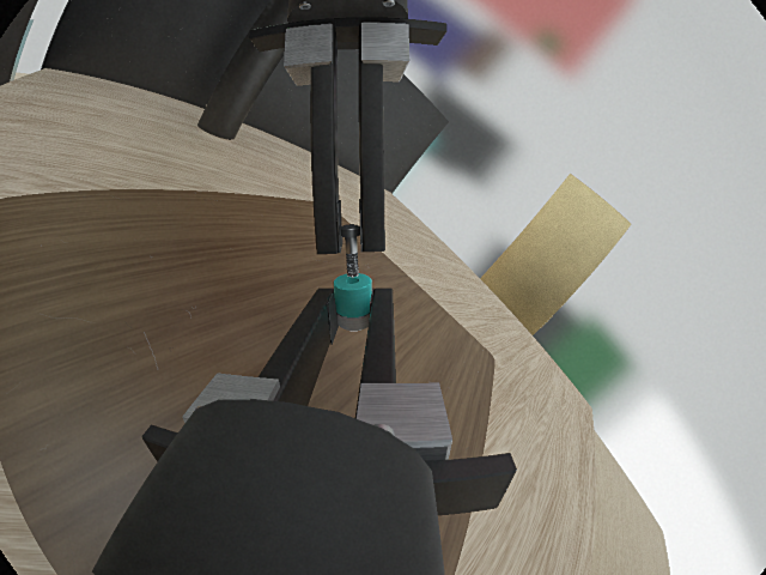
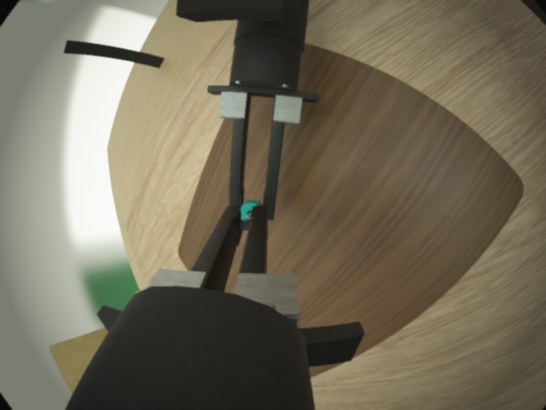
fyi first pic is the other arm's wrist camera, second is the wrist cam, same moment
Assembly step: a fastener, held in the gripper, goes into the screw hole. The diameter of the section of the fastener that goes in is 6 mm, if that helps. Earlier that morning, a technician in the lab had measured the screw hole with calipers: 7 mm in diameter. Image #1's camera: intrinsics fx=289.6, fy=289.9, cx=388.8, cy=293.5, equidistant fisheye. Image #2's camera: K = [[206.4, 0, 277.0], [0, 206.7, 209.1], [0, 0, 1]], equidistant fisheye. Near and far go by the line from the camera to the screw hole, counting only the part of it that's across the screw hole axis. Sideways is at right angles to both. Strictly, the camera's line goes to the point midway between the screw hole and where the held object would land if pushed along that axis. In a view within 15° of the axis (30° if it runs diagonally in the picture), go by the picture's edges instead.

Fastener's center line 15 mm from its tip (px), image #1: (351, 247)
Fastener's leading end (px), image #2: (249, 216)
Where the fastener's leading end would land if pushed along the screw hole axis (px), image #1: (353, 279)
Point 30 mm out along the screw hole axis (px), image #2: (246, 224)
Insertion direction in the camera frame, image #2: [-0.03, -0.23, 0.97]
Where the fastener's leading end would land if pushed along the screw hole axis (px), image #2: (249, 216)
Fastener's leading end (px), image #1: (352, 275)
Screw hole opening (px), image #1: (352, 280)
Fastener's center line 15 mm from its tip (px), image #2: (247, 221)
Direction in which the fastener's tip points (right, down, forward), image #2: [-0.03, -0.23, 0.97]
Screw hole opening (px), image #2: (250, 214)

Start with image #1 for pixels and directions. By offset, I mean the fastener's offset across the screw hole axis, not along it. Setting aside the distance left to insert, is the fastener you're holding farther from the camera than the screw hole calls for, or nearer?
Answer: Farther

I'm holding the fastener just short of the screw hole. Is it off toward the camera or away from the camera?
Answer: It's off away from the camera.
